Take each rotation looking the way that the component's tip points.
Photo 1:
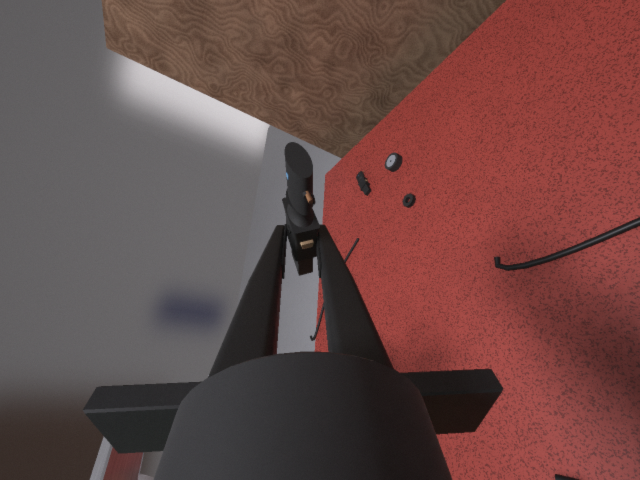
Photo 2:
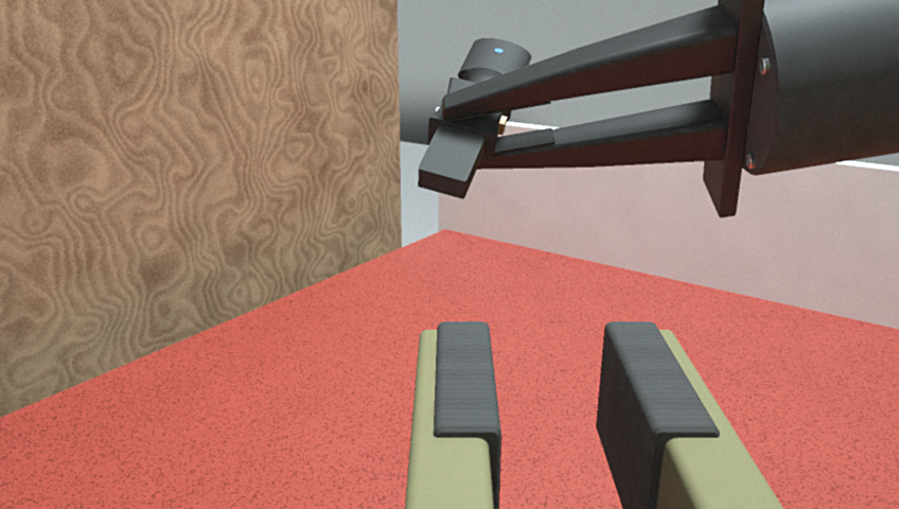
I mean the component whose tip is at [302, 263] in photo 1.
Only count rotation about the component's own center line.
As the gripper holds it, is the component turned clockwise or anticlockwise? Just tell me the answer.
anticlockwise
